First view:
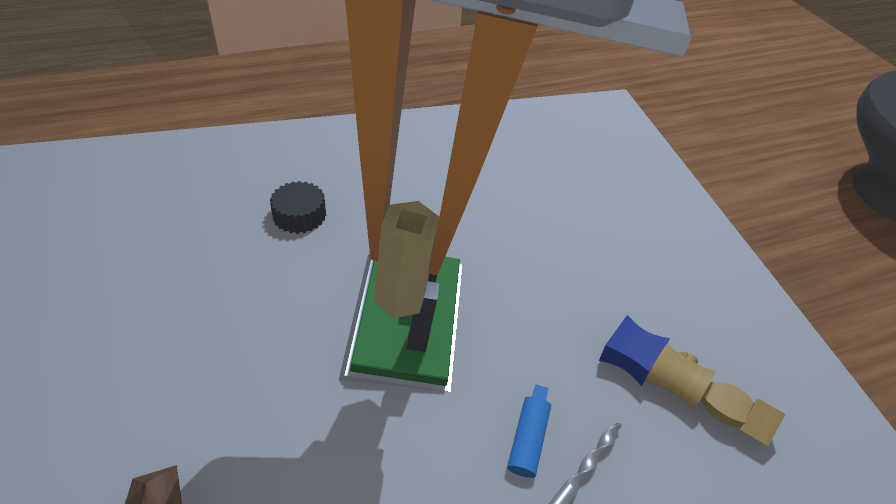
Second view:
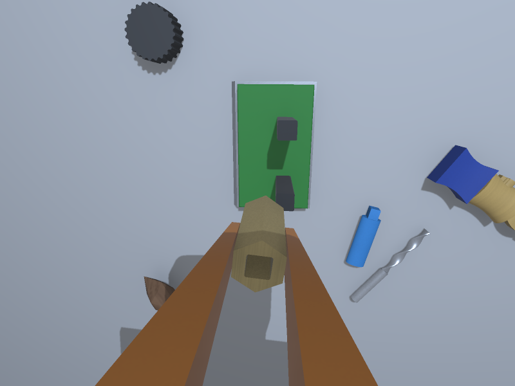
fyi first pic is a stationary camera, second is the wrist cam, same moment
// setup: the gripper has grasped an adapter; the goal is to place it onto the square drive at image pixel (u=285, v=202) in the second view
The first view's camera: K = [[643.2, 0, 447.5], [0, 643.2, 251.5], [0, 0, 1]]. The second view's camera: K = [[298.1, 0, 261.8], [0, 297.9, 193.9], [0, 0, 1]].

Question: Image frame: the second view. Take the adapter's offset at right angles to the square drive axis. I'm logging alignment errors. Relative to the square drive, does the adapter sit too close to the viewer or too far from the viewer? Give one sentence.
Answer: It sits too far from the viewer.
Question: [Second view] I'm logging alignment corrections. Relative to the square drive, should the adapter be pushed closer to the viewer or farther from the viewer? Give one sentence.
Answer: It should be pushed closer to the viewer.
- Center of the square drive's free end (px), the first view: (427, 289)
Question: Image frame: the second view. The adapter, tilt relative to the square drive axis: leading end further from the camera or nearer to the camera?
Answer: Nearer
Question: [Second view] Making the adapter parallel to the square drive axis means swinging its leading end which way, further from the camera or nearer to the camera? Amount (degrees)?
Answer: 3 deg further
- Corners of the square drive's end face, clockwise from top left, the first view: (417, 279), (439, 283), (437, 299), (415, 296)
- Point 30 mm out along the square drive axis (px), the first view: (437, 241)
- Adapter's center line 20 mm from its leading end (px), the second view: (261, 233)
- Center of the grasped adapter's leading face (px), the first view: (399, 297)
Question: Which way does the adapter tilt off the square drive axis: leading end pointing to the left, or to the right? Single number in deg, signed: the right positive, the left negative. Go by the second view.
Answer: 0
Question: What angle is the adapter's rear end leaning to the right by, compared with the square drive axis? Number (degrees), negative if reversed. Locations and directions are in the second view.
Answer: 0
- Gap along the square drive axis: 0.7 mm
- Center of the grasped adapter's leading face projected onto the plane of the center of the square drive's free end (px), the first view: (399, 298)
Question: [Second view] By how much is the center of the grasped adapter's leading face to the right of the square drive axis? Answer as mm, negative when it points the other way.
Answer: -11.3
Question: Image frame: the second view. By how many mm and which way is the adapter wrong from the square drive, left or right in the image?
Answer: 11.3 mm left
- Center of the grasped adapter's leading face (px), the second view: (263, 215)
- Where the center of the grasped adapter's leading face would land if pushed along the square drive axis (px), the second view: (263, 215)
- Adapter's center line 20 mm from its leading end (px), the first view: (404, 267)
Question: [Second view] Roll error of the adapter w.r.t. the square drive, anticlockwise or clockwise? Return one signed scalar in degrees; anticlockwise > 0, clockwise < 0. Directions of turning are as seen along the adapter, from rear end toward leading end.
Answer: -7
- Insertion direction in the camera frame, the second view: [0.04, -0.29, 0.96]
